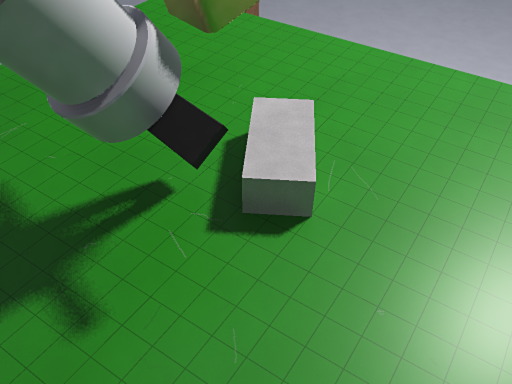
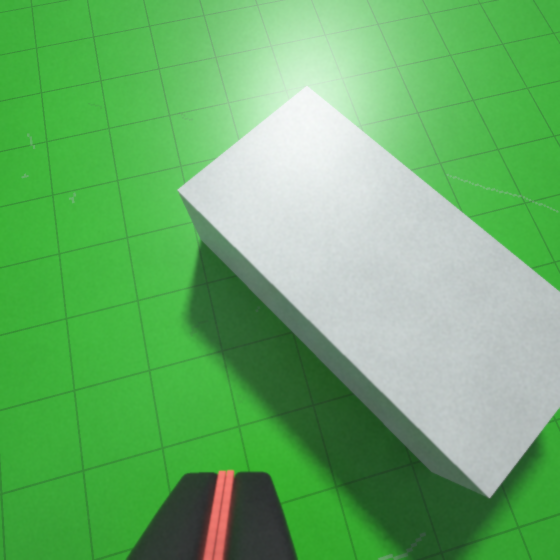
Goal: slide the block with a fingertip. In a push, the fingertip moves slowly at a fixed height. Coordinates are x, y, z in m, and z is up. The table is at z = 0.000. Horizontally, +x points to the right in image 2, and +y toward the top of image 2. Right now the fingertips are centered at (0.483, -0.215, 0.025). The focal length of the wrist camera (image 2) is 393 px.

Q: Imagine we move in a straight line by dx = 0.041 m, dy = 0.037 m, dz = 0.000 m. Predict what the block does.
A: It slides, and turns counterclockwise by about 30° (seen from above).
